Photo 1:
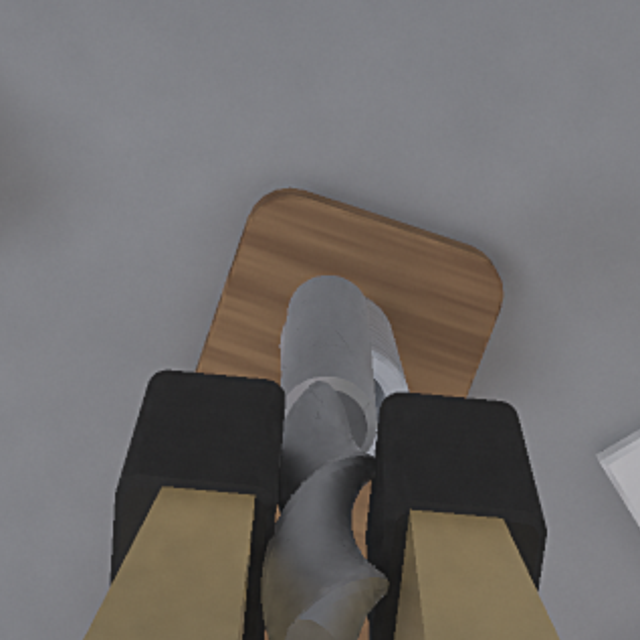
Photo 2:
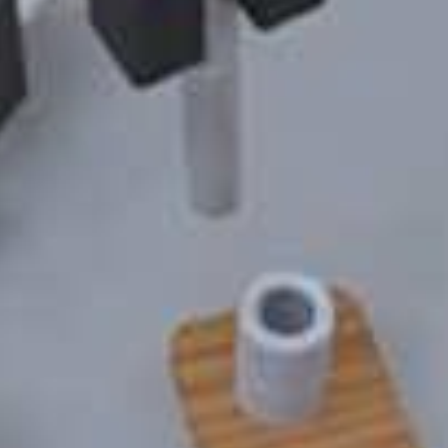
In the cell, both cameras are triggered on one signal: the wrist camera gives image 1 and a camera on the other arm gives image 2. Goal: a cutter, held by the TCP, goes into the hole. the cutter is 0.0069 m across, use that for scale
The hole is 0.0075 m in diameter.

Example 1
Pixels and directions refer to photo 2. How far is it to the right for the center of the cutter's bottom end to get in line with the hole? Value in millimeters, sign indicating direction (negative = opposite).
9.7
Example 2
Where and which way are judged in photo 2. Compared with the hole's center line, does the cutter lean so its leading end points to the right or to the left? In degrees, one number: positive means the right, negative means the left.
2
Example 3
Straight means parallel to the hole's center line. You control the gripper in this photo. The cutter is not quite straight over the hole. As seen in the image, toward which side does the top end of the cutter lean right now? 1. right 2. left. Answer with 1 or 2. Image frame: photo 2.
2
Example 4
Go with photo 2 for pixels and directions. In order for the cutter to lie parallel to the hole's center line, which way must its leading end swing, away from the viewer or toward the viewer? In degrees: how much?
toward, 1°
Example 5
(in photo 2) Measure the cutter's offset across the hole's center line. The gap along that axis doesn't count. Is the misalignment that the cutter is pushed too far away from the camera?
Yes
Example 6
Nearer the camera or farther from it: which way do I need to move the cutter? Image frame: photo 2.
Nearer the camera.
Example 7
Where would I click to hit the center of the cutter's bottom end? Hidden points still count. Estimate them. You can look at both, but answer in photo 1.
(328, 312)
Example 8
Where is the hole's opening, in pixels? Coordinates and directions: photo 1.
(347, 408)
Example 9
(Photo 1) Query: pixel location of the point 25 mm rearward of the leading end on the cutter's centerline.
(327, 409)
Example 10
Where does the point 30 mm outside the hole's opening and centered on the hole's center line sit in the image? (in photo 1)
(368, 541)
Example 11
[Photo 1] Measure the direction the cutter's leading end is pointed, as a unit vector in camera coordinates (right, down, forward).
[0.03, -0.25, 0.97]
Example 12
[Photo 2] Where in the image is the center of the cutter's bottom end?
(215, 199)
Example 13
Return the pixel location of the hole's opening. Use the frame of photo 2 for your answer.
(287, 308)
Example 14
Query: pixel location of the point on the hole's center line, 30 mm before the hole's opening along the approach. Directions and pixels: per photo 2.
(300, 165)
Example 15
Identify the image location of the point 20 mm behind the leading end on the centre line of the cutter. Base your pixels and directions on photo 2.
(211, 98)
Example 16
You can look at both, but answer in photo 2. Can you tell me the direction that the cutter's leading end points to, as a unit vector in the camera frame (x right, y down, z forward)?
[0.04, 0.57, 0.82]
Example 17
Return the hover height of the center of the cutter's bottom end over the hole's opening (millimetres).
11.1 mm
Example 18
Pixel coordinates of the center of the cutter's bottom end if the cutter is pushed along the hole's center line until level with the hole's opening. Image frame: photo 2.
(214, 249)
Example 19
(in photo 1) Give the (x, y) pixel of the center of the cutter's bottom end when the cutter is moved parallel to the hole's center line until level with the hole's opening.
(323, 278)
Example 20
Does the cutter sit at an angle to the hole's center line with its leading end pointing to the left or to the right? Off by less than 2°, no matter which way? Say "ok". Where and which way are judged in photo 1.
right
